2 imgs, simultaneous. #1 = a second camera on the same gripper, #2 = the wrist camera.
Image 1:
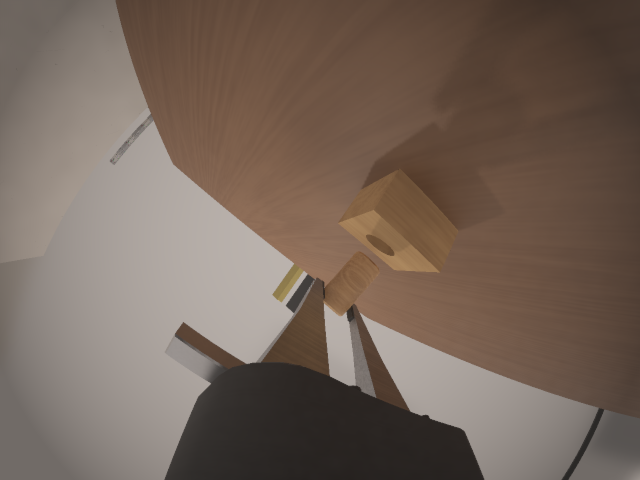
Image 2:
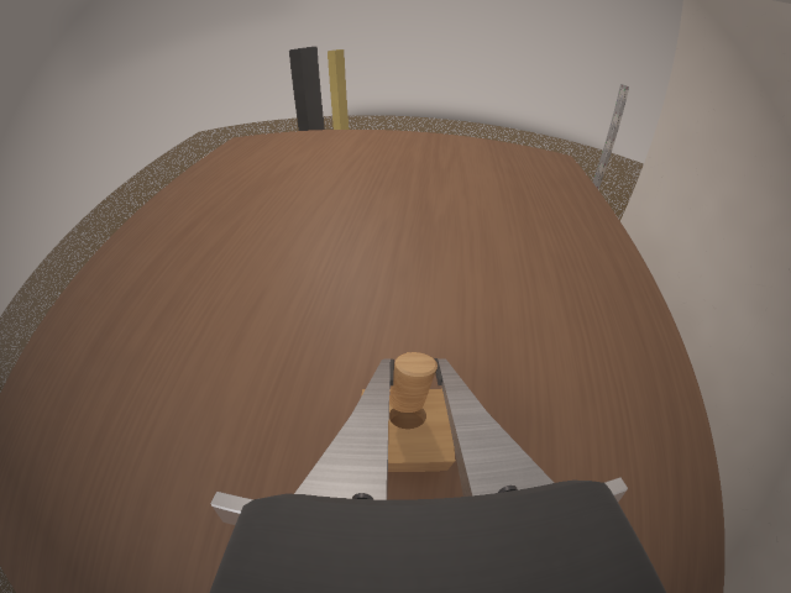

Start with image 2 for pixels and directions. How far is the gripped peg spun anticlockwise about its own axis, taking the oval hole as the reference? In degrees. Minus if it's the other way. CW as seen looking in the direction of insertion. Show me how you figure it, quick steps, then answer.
Across its tip, its midline runs from (390, 401) to (421, 402)
Matched to the oval hole, that would run from (390, 401) to (421, 402)
So it's rolled about 0°
Answer: 0
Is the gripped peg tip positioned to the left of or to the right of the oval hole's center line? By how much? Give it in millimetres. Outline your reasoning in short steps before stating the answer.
Tip at (406, 402), oval hole at (407, 415)
Gap along the axis ≈ 11.0 mm
Pushed straight in, it lands at (405, 409)
Its miss has a component of 2.5 px to the left
Scale that way ≈ 1.67 px/mm
Offset = 2.5 / 1.67 = 1.5 mm
Answer: left, 1.5 mm
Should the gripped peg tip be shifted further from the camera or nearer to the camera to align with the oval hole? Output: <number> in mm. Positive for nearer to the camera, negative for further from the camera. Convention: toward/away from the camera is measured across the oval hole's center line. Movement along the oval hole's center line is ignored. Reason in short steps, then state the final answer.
Image 2: tip at (406, 402), oval hole at (407, 415)
Image 1: tip at (369, 261), oval hole at (380, 245)
Let g be the gap along the axis, d the offset away from image 2's camera, and s the offset to the right in image 2
s ≈ -1.5 mm
In image 2 it looks 7.8 mm out along the axis: 0.35 g + 0.94 d + 0.01 s = 7.8
In image 1 it looks 11.9 mm out along the axis: 0.94 g + 0.3 d - 0.18 s = 11.9
Solving: g = 11.0 mm, d = 4.2 mm
Answer: 4.2
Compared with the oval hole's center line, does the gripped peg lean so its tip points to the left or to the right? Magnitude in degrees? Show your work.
Tip at (406, 402)
30 mm back along its center line: (414, 372)
If it were straight, that would be at (408, 378)
The difference has a component of 5.5 px to the right
At about 2.02 px/mm, that's 5.5 / 2.02 = 2.7 mm
Its back end leans asin(2.7 / 30) = 5° that way, so its tip points to the left
Answer: left, 5 deg
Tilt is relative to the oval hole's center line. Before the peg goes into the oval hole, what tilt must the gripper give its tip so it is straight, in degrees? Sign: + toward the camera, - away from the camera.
-8°
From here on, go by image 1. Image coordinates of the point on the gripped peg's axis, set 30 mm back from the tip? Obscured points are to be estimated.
(337, 297)
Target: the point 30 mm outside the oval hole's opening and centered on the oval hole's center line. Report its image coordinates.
(355, 286)
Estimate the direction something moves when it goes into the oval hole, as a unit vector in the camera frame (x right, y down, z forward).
[0.56, -0.79, 0.24]
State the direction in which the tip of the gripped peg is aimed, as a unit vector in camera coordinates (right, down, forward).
[0.67, -0.73, 0.14]
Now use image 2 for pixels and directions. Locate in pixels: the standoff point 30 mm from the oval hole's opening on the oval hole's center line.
(409, 395)
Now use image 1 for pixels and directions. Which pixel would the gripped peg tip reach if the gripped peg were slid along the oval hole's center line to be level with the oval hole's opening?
(377, 246)
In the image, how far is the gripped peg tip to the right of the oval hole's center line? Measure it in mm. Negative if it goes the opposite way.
-0.8
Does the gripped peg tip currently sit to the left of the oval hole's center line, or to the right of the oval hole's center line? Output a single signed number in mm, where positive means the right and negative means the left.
-0.8
